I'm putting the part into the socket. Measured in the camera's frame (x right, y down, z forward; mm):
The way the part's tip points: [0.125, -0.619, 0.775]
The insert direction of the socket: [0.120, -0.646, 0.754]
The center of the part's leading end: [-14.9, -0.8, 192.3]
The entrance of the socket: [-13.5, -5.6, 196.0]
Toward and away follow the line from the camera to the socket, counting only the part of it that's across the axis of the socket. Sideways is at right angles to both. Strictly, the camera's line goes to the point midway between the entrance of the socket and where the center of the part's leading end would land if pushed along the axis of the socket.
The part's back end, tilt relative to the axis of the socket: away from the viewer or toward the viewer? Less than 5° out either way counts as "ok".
ok

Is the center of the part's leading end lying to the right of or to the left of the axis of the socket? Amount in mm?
0 mm

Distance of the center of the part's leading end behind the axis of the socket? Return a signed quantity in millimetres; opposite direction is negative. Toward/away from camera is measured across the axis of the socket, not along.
1

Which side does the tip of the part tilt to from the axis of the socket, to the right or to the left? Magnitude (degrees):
Right, 0.8°
